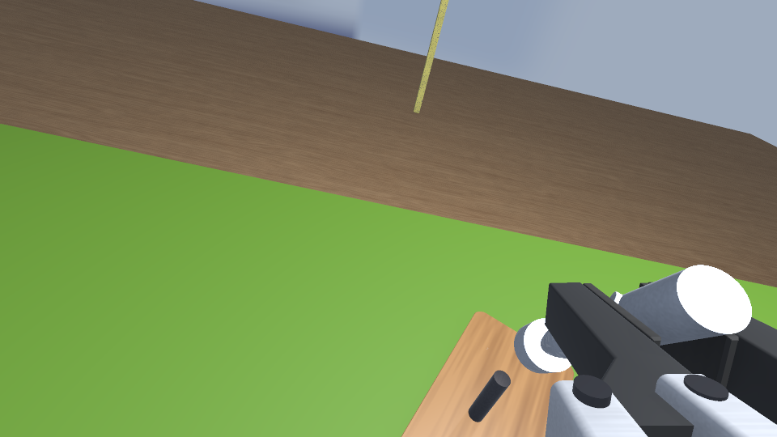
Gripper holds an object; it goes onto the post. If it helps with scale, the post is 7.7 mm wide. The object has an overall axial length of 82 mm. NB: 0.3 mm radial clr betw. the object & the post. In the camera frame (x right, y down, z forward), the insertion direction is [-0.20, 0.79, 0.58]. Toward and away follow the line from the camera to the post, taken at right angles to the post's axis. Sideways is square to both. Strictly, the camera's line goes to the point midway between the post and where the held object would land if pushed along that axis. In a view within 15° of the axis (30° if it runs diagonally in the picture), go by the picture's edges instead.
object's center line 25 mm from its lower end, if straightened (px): (570, 305)
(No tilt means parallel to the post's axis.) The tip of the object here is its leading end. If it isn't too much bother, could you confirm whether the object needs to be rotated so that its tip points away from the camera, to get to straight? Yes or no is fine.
No
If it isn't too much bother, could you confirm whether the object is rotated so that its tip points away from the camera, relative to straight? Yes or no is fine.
Yes
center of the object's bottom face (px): (537, 347)
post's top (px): (502, 378)
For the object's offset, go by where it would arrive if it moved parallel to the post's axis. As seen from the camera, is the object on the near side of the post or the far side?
near
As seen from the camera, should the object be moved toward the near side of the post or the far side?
far
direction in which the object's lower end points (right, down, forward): [0.02, 0.43, 0.90]
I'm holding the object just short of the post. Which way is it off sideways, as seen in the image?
Right.
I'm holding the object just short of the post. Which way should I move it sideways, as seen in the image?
Left.
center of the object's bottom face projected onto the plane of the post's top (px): (504, 389)
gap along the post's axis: 31.6 mm
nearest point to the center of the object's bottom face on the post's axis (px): (533, 336)
